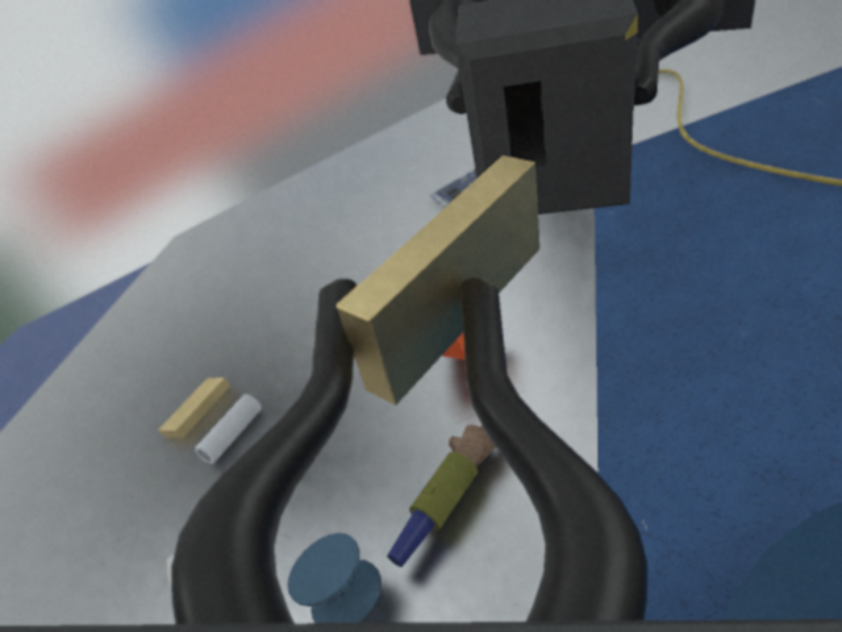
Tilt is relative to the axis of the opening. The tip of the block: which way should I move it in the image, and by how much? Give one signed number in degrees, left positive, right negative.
33°

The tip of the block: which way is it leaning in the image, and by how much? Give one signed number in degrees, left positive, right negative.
-33°

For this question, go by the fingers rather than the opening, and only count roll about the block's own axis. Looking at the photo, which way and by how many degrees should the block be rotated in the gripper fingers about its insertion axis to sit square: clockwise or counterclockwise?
clockwise, 13°

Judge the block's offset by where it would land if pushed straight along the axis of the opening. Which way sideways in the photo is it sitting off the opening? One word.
left

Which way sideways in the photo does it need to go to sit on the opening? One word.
right

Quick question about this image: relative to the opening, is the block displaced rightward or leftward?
It's displaced leftward.

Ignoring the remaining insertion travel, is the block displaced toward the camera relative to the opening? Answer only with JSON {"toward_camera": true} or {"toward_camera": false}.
{"toward_camera": false}

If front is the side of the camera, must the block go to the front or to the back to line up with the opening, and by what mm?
To the front, 1.7 mm.
